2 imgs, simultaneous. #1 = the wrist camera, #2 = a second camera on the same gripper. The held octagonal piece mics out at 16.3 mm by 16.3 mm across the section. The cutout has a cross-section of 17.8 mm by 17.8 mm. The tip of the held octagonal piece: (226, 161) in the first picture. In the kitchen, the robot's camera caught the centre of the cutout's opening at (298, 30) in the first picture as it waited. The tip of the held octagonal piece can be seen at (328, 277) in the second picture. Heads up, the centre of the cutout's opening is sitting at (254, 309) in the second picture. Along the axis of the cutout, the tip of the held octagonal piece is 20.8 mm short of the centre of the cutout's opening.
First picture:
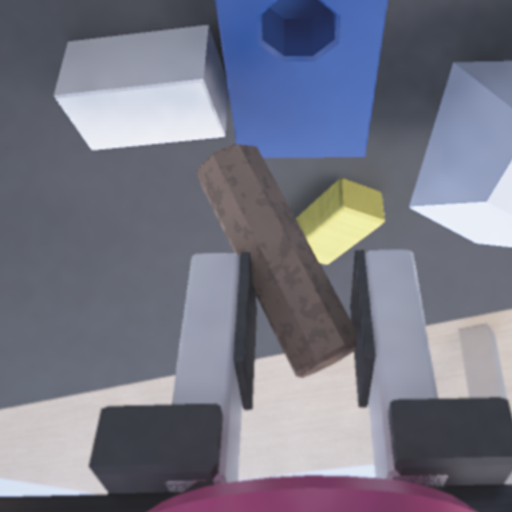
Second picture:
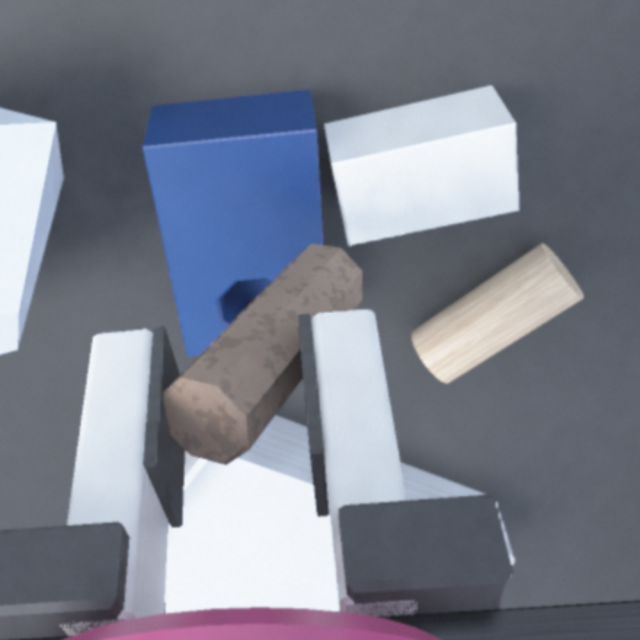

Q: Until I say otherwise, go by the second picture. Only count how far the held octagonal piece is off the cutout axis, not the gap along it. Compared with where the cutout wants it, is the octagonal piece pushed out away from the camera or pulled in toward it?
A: Pulled in
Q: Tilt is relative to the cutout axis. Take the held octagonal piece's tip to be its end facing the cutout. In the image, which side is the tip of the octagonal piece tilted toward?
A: Right
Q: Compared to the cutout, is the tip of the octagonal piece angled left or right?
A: Right.
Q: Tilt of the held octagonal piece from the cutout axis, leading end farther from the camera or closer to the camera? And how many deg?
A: Farther, 10.1°
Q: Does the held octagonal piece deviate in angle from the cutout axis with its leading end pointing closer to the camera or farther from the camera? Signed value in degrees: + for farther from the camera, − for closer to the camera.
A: +10.1
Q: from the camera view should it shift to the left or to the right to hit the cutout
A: to the left
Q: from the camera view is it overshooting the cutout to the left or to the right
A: to the right
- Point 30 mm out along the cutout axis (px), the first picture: (300, 127)
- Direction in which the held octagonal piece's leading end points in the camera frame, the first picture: [-0.46, -0.84, 0.30]
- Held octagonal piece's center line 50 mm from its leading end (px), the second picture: (220, 403)
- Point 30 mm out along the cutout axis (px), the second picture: (256, 390)
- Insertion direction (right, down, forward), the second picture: [0.00, -0.62, 0.79]
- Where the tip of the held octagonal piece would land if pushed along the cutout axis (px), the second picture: (321, 226)
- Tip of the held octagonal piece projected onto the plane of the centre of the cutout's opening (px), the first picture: (230, 100)
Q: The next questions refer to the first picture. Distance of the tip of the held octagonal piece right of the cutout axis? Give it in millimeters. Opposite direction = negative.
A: -16.8
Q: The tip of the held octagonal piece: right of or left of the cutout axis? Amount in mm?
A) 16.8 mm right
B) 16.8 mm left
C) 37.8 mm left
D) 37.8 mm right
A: B
